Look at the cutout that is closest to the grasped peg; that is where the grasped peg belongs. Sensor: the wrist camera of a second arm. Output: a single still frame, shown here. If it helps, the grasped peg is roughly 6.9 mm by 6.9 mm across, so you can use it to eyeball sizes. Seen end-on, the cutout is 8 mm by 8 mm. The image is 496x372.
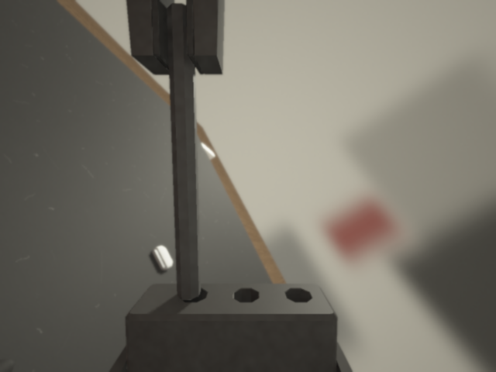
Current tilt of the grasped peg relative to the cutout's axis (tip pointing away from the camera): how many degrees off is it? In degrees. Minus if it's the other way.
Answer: 2

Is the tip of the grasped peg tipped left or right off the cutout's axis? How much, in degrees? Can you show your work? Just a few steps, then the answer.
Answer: Tip at [189, 293]
50 mm back along its center line: [184, 136]
If it were straight, that would be at [186, 136]
The difference has a component of 2.0 px left
At about 3.42 px/mm, that's 2.0 / 3.42 = 0.6 mm
Its rear end leans asin(0.6 / 50) = 1° that way, so its tip points right
=> 1 deg right
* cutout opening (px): [194, 294]
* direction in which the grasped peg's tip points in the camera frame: [0.00, 0.99, 0.11]
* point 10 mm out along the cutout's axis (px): [193, 264]
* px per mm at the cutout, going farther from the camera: 1.7
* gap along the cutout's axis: 0.3 mm
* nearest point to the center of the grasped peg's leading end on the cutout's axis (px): [194, 294]
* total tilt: 3 deg
